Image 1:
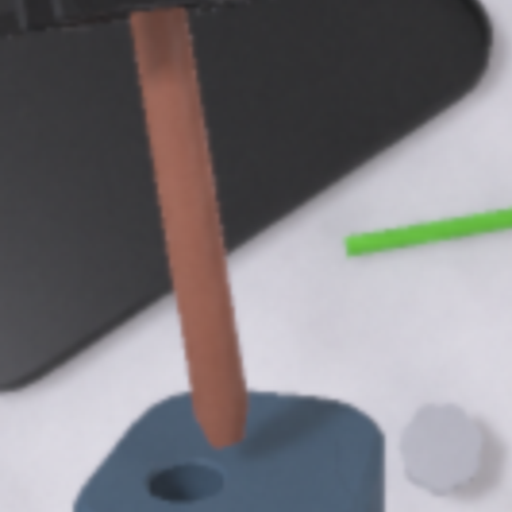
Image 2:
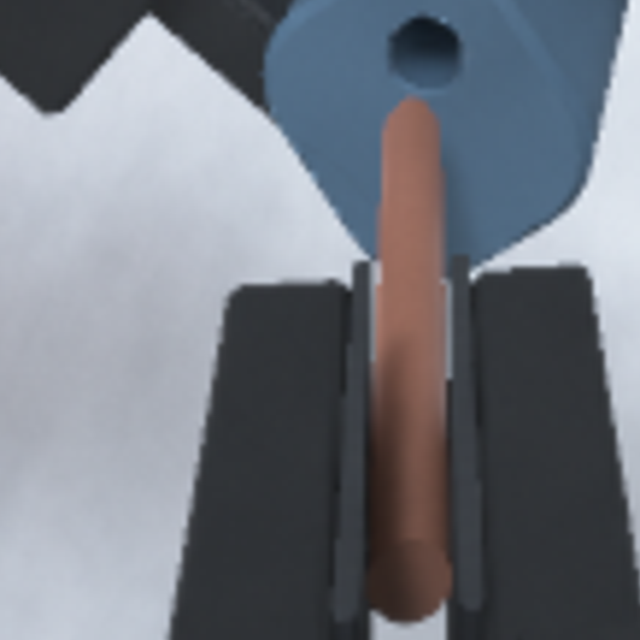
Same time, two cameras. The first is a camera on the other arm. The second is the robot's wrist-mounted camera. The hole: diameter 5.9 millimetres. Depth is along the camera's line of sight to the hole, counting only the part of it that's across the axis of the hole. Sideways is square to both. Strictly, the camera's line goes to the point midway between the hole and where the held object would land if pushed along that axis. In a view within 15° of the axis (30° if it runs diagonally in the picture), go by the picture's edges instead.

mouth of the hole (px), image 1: (186, 479)
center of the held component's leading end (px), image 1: (227, 440)
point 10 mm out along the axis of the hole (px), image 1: (186, 357)
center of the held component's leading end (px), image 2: (411, 114)
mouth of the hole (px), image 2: (425, 56)
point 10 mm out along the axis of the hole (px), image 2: (394, 127)
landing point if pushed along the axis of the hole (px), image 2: (418, 99)
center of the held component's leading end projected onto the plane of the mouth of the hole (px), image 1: (227, 465)
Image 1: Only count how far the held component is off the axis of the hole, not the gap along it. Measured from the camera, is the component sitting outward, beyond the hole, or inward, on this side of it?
Outward
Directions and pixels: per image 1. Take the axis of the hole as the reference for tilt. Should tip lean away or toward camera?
away
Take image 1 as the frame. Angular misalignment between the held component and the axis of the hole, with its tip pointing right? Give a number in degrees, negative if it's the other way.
9
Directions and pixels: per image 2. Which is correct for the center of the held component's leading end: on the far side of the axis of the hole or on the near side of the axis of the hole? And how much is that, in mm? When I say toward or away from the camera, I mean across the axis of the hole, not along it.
3.5 mm to the far side
